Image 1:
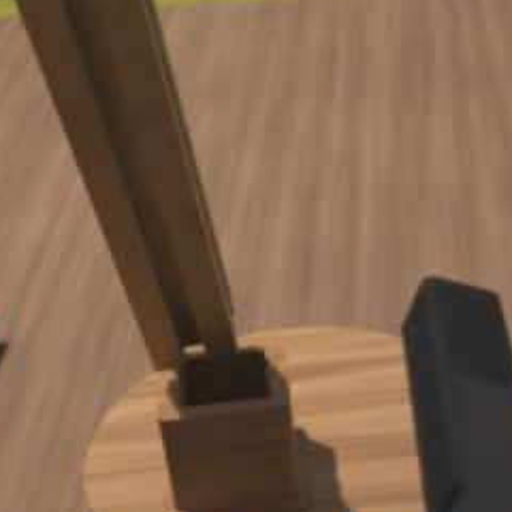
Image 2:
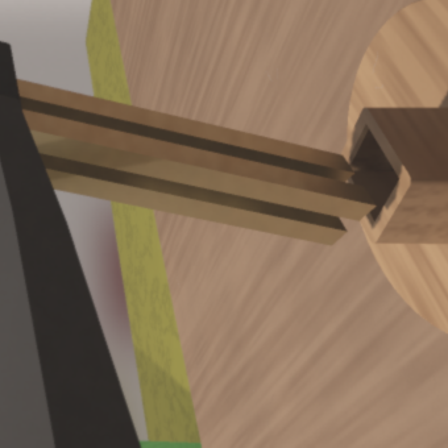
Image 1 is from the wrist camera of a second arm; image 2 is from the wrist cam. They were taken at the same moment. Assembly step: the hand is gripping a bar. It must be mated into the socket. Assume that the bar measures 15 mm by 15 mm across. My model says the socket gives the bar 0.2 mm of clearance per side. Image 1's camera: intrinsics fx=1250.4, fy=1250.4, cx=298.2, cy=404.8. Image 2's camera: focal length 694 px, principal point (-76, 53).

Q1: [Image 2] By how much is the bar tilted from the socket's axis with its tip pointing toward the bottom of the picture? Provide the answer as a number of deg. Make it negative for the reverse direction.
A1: 10
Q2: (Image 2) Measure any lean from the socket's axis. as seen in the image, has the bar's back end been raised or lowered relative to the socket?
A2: it's been raised.
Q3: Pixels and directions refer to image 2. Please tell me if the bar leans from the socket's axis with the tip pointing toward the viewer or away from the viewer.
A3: Away
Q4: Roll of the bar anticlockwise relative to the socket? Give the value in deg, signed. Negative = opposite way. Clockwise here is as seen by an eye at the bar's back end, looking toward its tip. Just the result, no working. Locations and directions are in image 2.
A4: 1
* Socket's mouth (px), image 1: (222, 375)
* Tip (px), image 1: (194, 331)
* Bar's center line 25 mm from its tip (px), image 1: (165, 239)
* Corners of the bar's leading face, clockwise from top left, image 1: (150, 305), (231, 291), (239, 357), (155, 372)
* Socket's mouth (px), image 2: (369, 174)
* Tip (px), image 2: (337, 200)
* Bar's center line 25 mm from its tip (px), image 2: (244, 179)
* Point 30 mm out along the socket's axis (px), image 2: (236, 173)
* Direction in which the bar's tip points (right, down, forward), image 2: [0.95, 0.22, 0.20]
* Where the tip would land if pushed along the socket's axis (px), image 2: (370, 200)
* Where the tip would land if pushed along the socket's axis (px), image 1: (199, 365)
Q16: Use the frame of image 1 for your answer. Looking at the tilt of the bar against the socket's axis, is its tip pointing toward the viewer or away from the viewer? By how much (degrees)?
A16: Away, 20°
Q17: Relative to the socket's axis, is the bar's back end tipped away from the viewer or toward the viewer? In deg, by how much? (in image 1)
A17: Toward, 20°
